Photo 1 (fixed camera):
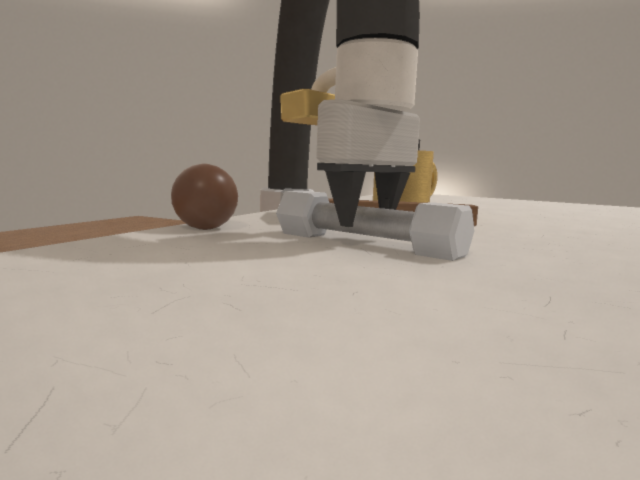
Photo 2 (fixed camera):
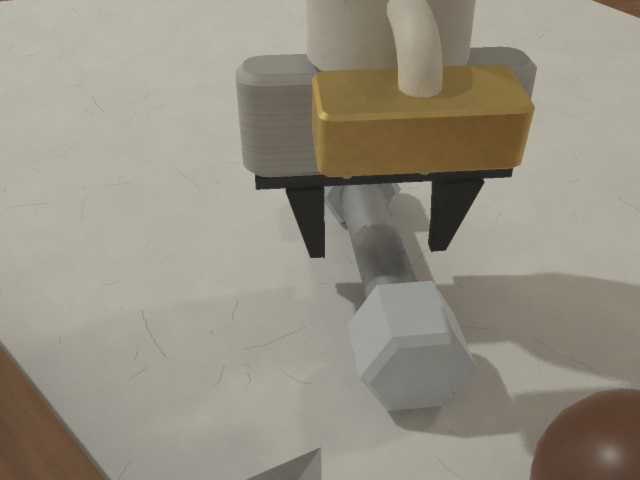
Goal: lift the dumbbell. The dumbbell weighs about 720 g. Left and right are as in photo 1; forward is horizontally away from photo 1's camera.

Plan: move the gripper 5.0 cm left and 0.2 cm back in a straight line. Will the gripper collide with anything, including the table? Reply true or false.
true
